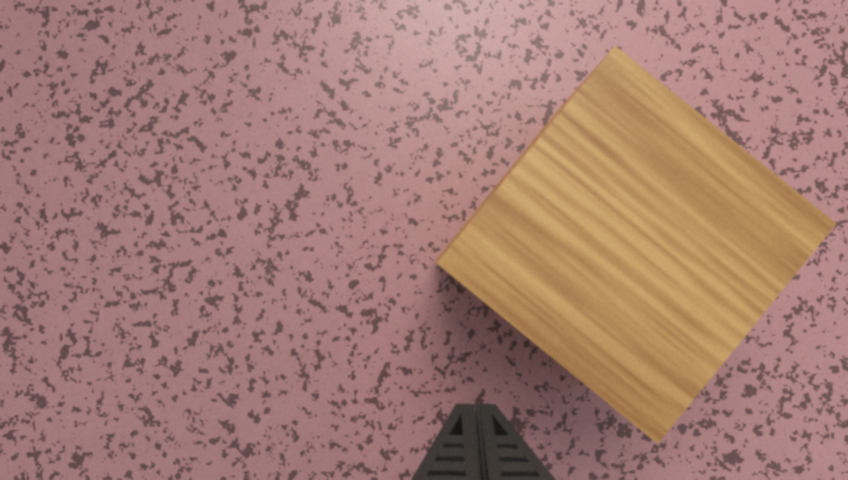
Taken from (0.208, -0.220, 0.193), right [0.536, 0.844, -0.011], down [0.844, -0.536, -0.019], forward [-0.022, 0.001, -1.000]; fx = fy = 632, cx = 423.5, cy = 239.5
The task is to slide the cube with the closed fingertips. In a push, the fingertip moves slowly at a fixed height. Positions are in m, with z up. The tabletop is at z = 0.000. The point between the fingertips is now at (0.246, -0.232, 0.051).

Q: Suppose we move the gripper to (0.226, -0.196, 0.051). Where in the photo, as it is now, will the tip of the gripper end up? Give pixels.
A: (560, 263)

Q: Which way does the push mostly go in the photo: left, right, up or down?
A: up

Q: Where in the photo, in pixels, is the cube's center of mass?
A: (598, 245)

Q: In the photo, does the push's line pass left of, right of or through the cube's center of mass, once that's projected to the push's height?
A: Left of it

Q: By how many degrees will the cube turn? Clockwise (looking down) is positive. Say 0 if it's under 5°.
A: 11

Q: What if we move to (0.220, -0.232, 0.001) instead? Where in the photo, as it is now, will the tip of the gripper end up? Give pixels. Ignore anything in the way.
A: (418, 307)

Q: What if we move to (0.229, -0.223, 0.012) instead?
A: (457, 319)

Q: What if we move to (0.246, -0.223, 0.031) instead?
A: (497, 383)
